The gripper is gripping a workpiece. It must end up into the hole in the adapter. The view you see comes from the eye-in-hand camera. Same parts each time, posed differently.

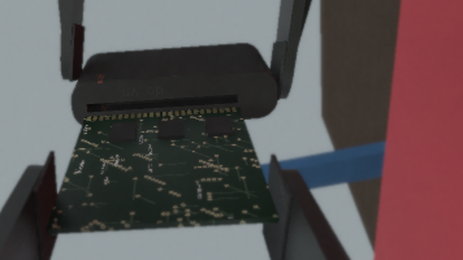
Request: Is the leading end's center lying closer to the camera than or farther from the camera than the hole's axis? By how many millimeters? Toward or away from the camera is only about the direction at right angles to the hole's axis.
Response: 0 mm

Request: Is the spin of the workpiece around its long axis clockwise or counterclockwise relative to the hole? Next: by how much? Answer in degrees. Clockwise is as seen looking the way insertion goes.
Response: 0°

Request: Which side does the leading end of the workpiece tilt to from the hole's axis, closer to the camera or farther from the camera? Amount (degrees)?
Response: 0°

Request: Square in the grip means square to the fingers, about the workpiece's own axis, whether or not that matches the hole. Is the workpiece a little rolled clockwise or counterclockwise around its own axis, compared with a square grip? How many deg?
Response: 5° counterclockwise

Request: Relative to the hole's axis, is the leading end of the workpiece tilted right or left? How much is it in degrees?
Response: 0°
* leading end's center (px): [161, 113]

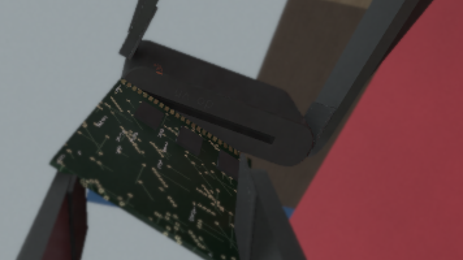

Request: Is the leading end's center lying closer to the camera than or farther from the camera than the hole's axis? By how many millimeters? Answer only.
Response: 4 mm closer

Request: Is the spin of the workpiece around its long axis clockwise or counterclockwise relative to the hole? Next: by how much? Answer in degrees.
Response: 10° clockwise

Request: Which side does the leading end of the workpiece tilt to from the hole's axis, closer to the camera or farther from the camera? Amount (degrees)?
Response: 4° farther

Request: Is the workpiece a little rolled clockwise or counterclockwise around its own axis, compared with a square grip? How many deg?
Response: 30° clockwise

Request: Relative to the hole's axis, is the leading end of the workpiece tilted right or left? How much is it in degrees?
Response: 8° right
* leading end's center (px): [185, 120]
